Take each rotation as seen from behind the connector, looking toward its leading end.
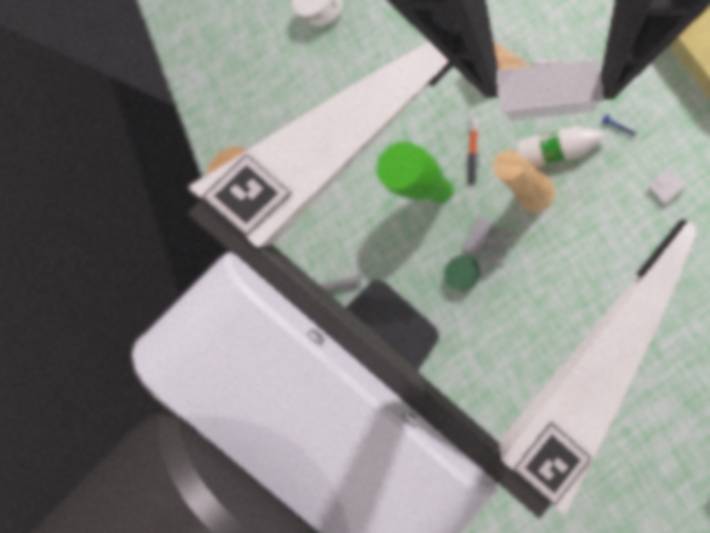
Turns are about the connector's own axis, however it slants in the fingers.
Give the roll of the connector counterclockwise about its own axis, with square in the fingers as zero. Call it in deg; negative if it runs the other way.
7
